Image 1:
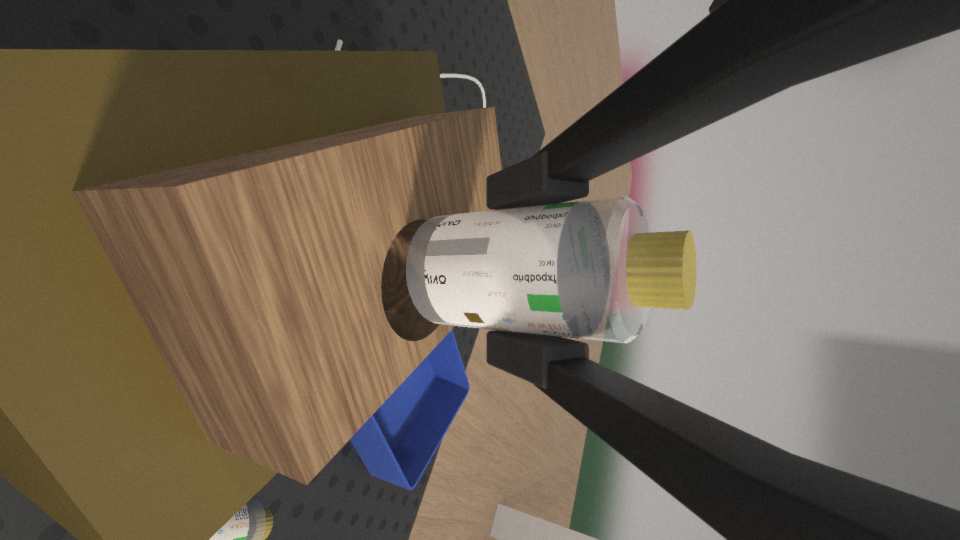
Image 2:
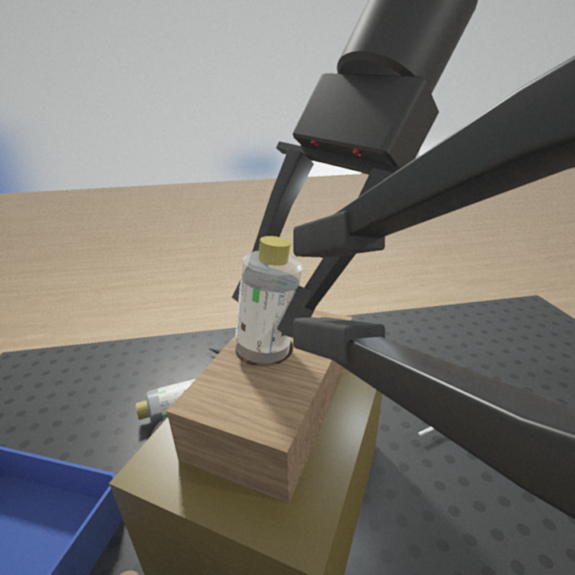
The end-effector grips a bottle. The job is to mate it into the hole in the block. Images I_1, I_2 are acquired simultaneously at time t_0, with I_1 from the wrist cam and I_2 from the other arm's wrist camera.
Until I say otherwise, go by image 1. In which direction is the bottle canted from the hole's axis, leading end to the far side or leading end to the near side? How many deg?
Far side, 9 degrees
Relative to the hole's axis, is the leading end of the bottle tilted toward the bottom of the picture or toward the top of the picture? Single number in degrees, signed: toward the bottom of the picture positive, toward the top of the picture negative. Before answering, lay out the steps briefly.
Leading end at [441, 270]
50 mm back along its center line: [579, 270]
If it were straight, that would be at [587, 281]
The difference has a component of 10.2 px toward the top of the picture
At about 3.57 px/mm, that's 10.2 / 3.57 = 2.9 mm
Its tail end leans asin(2.9 / 50) = 3° that way, so its leading end points toward the bottom of the picture
Final answer: 3
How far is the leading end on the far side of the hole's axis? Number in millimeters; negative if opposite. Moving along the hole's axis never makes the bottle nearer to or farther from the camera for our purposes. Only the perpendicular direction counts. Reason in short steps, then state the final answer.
Image 1: leading end at [441, 270], hole at [422, 280]
Image 2: leading end at [261, 348], hole at [264, 347]
Let g be the gap along the axis, d the offset away from image 1's camera, and s the offset downward in image 1
s ≈ -4.1 mm
In image 1 it looks 6.1 mm out along the axis: 0.82 g + 0.57 d + 0.01 s = 6.1
In image 2 it looks -0.6 mm out along the axis: 0.8 g - 0.33 d + 0.5 s = -0.6
Solving: g = 3.9 mm, d = 5.1 mm
Final answer: 5.1
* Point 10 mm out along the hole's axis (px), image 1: [447, 282]
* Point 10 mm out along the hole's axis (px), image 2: [263, 336]
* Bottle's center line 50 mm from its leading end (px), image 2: [270, 282]
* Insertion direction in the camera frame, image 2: [0.02, 0.88, 0.47]
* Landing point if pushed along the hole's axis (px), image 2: [261, 353]
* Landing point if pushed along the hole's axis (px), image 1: [431, 269]
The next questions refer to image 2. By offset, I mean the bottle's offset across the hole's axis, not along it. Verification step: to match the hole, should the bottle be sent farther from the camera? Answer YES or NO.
YES
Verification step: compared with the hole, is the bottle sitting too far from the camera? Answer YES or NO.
NO
